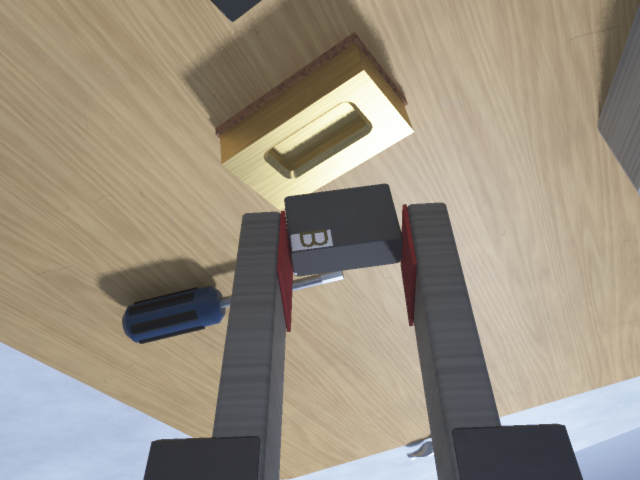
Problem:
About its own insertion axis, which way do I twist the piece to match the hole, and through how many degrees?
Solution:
Counterclockwise, through 31.8 degrees.
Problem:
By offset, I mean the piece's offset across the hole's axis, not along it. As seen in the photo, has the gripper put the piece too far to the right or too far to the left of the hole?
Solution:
It has put it too far to the right.
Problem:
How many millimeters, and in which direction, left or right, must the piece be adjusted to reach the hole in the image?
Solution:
2.2 mm, left
